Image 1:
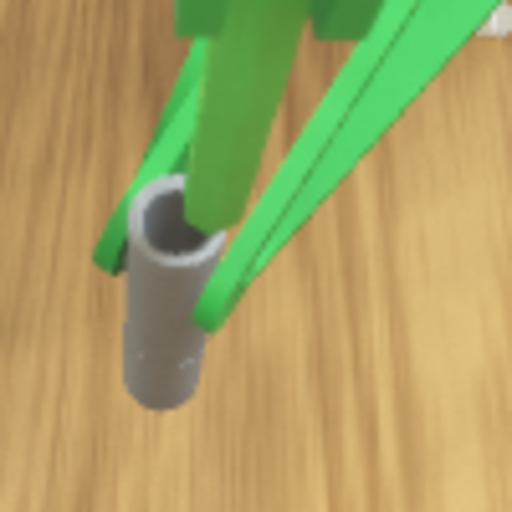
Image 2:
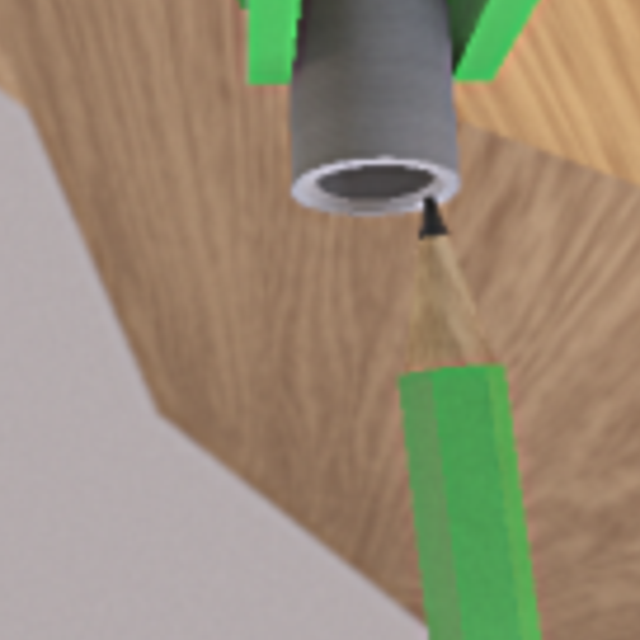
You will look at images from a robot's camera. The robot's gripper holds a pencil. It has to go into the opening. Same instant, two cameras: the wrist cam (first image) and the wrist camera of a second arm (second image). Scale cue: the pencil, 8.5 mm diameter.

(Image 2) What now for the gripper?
Tilt the pencil's tail end 4 deg left and 10 deg closer to the camera, pivoting on its leading end. Shift the pencil 0.004 m left. Then slide it straight in.
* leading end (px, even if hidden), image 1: (207, 227)
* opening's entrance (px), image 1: (177, 220)
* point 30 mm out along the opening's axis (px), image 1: (188, 122)
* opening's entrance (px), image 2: (375, 188)
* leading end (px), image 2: (429, 196)
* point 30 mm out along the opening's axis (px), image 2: (393, 570)
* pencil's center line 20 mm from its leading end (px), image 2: (460, 449)
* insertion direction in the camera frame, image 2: [-0.01, -0.94, 0.35]
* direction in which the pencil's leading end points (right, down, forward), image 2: [-0.10, -0.98, 0.20]
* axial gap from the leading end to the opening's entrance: 0.001 m
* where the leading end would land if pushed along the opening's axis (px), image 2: (428, 184)
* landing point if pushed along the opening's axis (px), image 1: (206, 230)
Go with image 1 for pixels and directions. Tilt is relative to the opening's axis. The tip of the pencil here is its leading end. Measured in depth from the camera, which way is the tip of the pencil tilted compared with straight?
Away from the camera
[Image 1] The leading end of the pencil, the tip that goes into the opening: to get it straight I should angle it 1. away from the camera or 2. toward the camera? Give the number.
2
